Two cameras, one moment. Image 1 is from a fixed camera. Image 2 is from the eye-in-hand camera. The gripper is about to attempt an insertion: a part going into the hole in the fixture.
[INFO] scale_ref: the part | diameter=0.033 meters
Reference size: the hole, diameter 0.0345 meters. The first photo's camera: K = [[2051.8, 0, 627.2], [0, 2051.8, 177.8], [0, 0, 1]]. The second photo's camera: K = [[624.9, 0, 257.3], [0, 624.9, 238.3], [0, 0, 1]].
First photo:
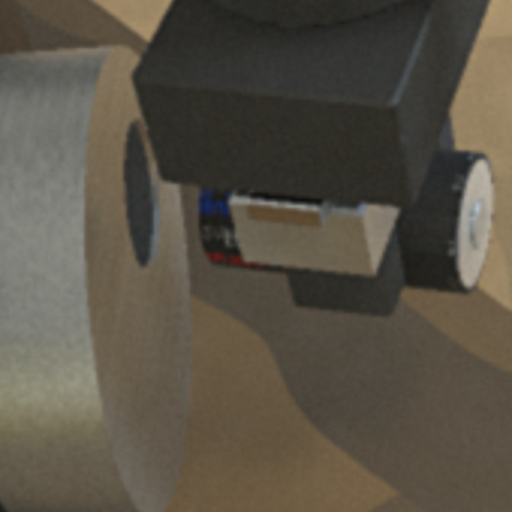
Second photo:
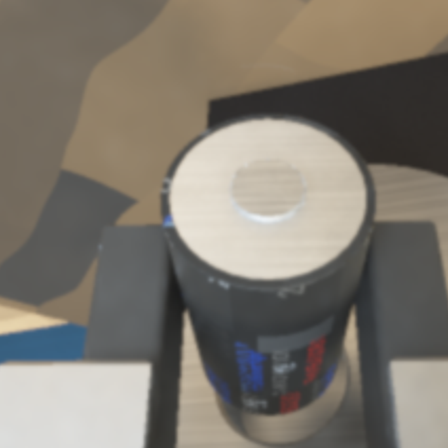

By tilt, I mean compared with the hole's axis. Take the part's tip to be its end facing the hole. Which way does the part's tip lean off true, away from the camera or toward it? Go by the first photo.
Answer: Away
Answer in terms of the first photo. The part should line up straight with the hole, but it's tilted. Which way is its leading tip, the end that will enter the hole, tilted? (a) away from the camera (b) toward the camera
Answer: a
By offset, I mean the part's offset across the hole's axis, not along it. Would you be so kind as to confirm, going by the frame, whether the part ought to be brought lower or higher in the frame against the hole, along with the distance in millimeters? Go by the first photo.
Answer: Higher, 2 mm
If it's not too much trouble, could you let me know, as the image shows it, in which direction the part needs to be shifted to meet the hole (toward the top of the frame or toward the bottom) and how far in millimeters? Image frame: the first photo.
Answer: Toward the top of the frame, 2 mm
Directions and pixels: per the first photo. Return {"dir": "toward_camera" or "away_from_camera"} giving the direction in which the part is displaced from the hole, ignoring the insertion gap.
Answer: {"dir": "toward_camera"}
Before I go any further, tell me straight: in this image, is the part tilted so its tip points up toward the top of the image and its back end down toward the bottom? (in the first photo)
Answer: Yes
